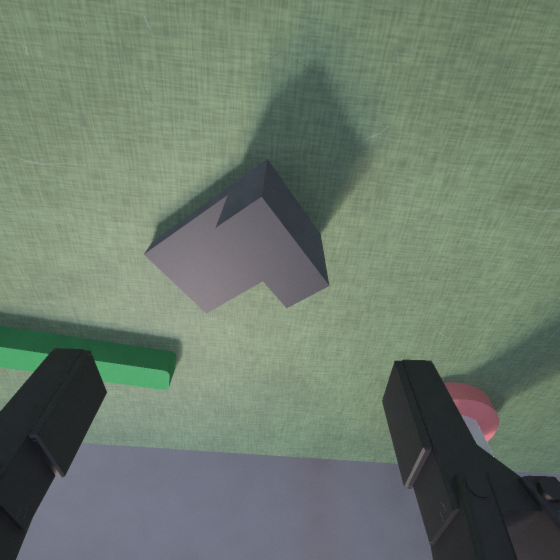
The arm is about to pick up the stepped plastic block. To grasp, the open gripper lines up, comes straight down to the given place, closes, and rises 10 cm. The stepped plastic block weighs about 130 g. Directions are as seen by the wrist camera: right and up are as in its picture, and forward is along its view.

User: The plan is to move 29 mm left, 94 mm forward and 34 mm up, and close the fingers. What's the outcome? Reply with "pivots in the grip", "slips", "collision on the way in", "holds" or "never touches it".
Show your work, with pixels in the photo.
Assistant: Open fingertips: [133, 269] and [287, 274]
Their height above the table: 32 mm
Way in: a finger hits the stepped plastic block at [287, 308].
Answer: collision on the way in

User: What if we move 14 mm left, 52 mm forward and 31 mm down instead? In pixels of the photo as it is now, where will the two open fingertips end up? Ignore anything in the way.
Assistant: [128, 409] and [323, 415]

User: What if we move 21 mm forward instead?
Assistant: [129, 356] and [369, 364]

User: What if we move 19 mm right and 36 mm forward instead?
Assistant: [191, 348] and [407, 355]

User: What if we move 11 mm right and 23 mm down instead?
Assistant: [135, 445] and [422, 454]
